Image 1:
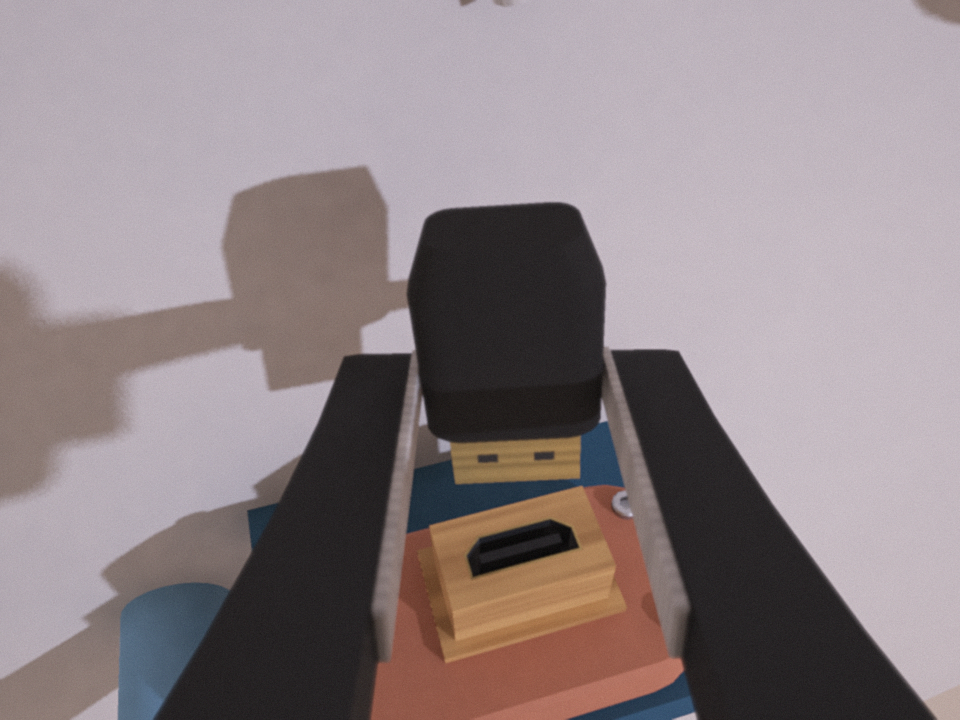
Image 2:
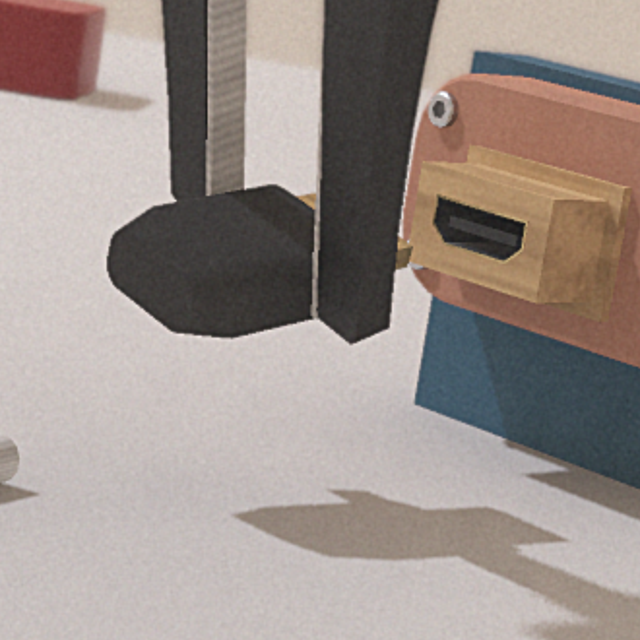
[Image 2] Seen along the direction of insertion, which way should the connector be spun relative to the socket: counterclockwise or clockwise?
It should be spun counterclockwise.
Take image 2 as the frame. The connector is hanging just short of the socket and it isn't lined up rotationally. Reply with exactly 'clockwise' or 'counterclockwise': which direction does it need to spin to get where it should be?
counterclockwise
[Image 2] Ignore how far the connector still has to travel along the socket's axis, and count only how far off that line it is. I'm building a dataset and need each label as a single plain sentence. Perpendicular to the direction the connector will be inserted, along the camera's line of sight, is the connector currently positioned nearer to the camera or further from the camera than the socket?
It is positioned nearer to the camera.
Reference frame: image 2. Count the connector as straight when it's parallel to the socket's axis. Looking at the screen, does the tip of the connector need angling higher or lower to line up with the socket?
Lower
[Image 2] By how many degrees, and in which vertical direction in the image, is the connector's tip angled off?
9.4° up
